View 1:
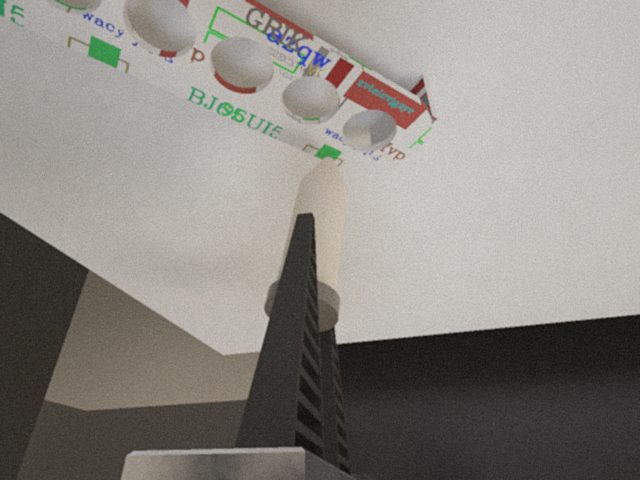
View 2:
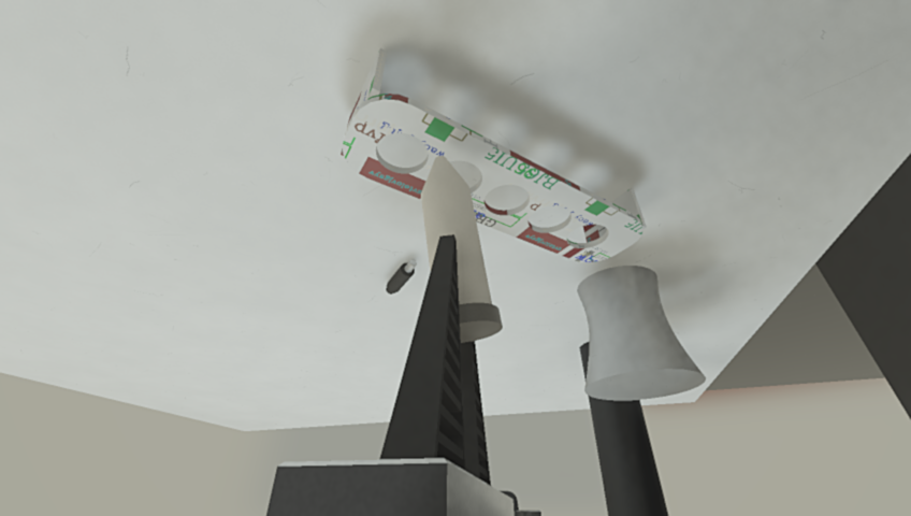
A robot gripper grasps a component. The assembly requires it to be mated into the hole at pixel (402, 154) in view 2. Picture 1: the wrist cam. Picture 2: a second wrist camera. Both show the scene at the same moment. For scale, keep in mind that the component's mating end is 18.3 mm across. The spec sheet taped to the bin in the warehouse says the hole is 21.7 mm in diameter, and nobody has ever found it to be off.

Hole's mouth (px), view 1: (369,131)
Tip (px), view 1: (328,161)
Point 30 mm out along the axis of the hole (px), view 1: (375,189)
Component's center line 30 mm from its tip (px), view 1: (318,216)
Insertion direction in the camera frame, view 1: [0.00, -0.83, 0.55]
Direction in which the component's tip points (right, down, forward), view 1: [0.14, -0.76, 0.64]
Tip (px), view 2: (440,159)
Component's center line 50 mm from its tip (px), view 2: (458,276)
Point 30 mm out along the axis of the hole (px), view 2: (396,209)
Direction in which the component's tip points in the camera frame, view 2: [-0.14, -0.88, 0.45]
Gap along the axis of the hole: 10 mm
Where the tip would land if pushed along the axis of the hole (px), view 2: (440,142)
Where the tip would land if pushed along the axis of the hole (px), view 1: (328,143)

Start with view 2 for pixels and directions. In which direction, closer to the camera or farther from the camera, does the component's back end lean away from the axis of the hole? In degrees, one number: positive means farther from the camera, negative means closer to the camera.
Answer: +5

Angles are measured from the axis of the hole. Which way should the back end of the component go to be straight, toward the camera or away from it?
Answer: Toward the camera, by 5°.

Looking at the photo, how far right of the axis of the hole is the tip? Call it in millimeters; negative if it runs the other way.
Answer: +15

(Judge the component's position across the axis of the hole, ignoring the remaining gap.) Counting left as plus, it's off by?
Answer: -15 mm

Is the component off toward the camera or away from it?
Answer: toward

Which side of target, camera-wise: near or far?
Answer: Near.

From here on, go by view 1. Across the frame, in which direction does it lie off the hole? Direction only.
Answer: left

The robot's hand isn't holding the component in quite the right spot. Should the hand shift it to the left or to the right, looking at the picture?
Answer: It should shift it to the right.
